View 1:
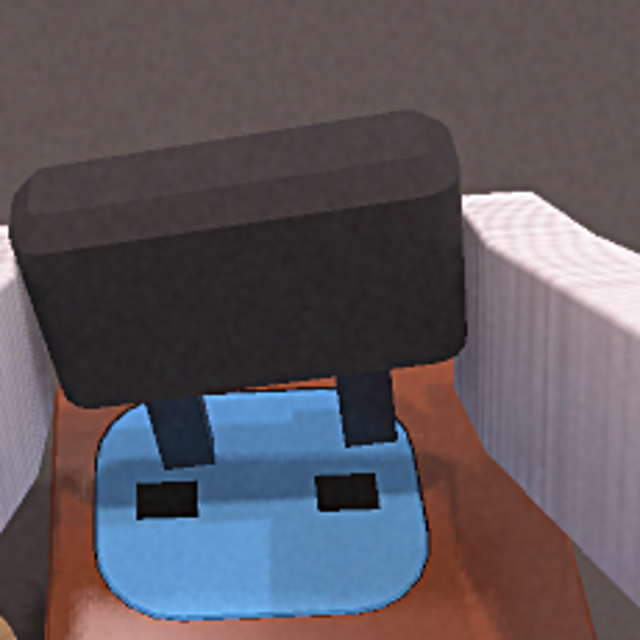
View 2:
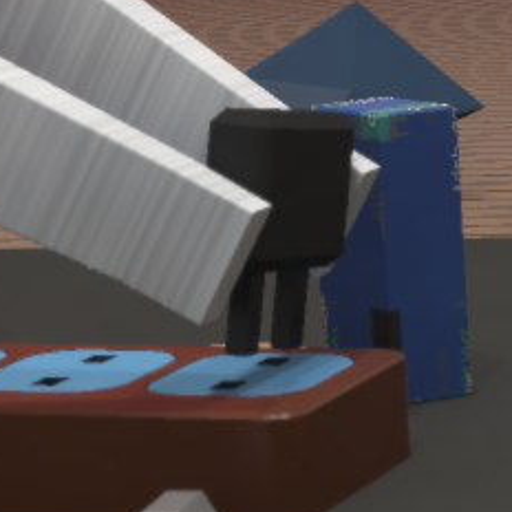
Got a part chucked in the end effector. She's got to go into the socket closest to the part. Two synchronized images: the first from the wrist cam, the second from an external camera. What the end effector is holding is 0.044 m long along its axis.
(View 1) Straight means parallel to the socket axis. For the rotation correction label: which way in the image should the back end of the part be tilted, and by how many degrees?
Right, 8.2°
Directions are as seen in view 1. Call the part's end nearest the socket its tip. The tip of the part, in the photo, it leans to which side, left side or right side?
right
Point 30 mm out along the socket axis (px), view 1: (257, 344)
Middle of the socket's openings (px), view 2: (251, 373)
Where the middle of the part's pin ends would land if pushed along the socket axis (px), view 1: (278, 467)
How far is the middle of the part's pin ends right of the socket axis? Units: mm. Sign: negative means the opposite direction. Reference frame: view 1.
2.6
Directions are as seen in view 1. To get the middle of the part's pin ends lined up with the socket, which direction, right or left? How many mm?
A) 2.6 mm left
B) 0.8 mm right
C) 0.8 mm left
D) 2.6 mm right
A
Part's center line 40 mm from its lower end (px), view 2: (283, 133)
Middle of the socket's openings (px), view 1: (256, 496)
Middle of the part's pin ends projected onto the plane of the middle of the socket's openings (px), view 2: (265, 376)
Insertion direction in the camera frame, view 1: [0.07, 0.67, 0.74]
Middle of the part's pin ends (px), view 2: (263, 351)
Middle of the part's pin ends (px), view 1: (279, 445)
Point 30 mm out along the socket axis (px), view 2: (241, 212)
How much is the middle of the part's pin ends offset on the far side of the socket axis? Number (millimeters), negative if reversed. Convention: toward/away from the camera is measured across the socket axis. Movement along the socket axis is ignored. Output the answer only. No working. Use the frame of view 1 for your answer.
4.3
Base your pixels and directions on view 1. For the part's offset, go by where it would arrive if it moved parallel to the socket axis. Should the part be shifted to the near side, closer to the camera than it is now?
Yes
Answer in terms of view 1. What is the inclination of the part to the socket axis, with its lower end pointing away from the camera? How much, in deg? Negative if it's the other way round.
-5.4
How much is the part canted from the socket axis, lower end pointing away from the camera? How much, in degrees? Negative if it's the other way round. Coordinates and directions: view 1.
-5.4
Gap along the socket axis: 4.7 mm
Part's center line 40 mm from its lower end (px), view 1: (229, 195)
